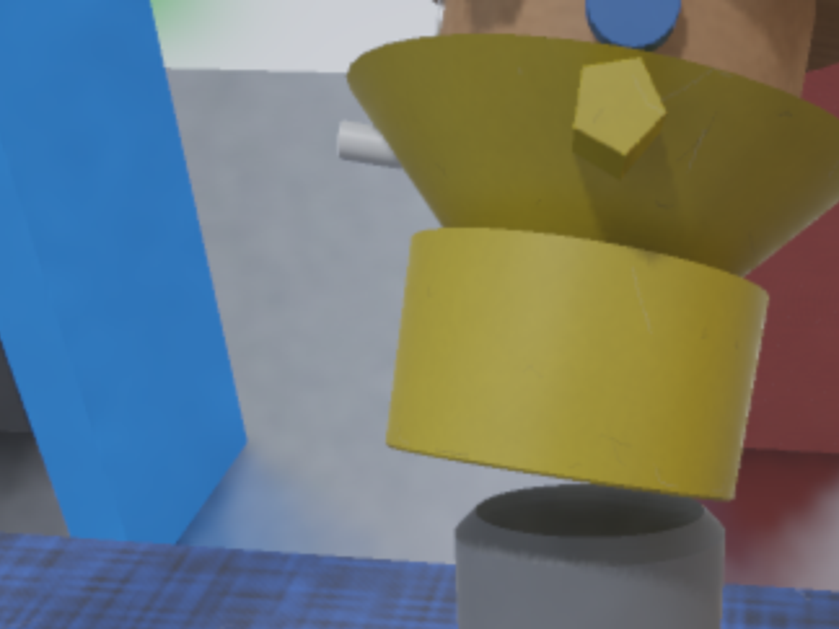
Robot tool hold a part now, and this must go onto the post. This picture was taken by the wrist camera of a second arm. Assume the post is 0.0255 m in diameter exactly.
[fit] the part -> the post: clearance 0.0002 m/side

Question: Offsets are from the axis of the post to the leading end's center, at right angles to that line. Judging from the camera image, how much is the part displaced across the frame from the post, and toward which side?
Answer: 2.7 mm toward the left
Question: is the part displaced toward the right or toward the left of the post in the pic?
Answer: toward the left
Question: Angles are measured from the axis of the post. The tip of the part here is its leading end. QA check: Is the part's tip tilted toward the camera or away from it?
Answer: The tip is tilted 10° toward the camera.
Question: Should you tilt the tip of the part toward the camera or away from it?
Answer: away
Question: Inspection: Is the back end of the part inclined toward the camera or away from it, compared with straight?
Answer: The back end is inclined 10° away from the camera.
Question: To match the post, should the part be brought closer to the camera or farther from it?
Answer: Farther
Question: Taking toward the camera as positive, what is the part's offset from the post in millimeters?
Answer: 7.3 mm
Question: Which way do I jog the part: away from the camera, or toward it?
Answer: away
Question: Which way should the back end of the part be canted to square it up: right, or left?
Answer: It should be canted left.
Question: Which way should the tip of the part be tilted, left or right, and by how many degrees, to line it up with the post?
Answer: Right, 9 degrees
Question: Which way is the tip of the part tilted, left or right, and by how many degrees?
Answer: Left, 9 degrees
